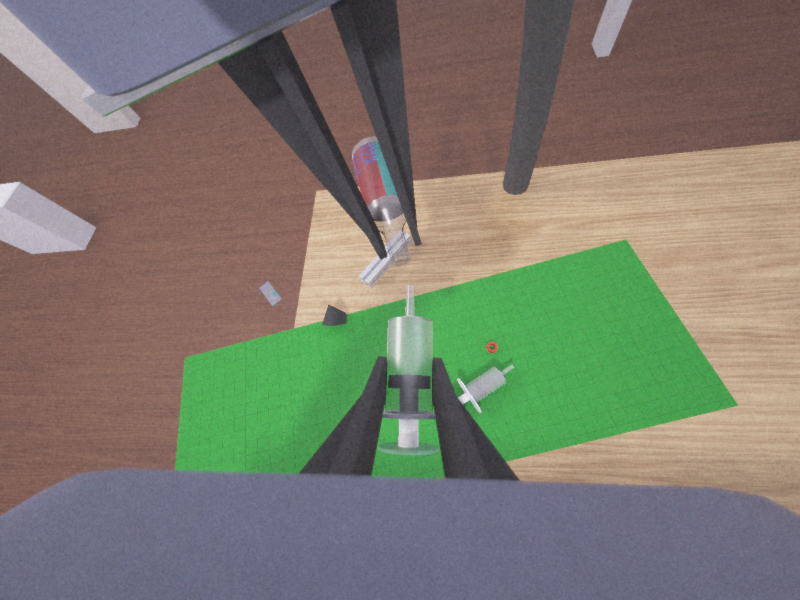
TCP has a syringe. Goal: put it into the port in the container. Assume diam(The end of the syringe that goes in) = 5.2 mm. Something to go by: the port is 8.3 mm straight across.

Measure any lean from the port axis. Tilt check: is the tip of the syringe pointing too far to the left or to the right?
right
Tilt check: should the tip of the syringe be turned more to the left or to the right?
left
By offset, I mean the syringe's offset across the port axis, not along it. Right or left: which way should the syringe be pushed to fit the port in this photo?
It should be pushed to the left.
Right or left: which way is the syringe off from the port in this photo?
It's off to the right.
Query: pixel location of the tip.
[410, 286]
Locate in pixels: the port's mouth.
[401, 262]
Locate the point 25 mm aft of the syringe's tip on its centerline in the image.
[409, 331]
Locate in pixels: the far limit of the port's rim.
[402, 264]
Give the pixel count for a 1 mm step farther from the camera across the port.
0.7
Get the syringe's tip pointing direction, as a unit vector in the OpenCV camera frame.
[0.02, -0.96, 0.29]
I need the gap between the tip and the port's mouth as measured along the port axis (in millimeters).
16
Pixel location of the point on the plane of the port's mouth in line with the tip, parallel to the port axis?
[403, 260]
